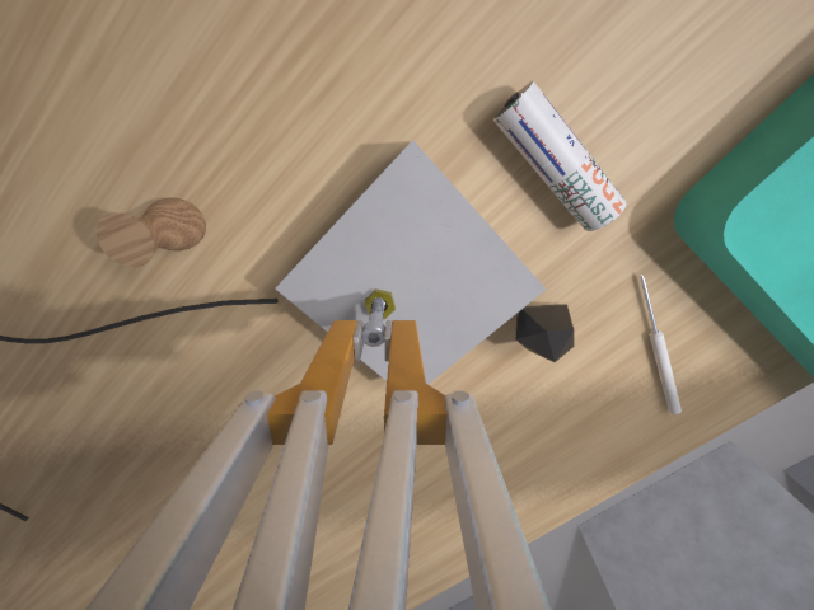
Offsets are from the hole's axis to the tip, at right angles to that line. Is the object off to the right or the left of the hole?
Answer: It's off to the left.

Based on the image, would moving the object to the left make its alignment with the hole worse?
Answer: Yes

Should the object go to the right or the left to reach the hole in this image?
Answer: The right

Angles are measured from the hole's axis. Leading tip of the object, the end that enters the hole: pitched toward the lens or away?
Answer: Toward the lens

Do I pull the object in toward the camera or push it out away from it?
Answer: Push it out away from the camera, 4 mm.
